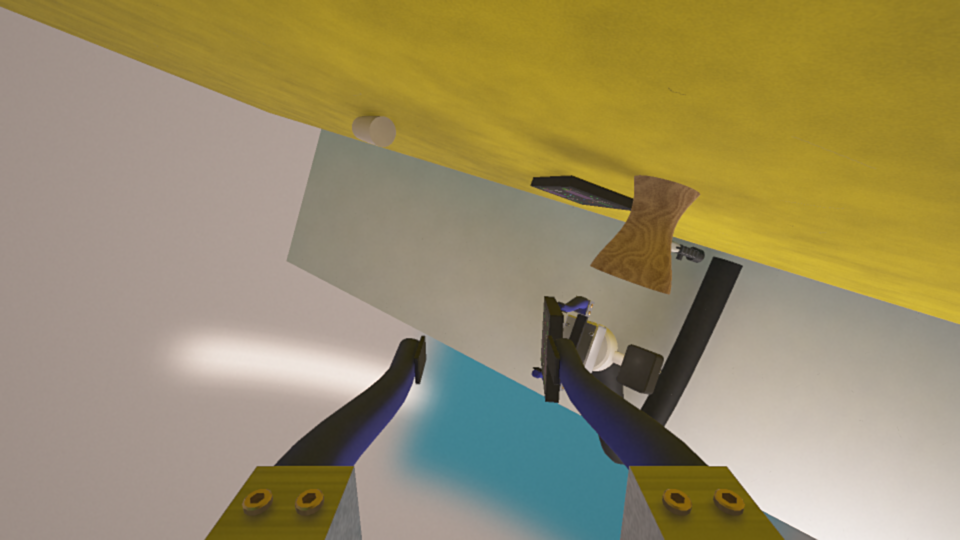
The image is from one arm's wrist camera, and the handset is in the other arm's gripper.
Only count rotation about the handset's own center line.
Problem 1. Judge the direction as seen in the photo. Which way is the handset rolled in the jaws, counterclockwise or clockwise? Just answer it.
counterclockwise
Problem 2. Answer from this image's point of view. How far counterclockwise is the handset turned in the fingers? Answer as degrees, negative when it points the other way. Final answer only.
17
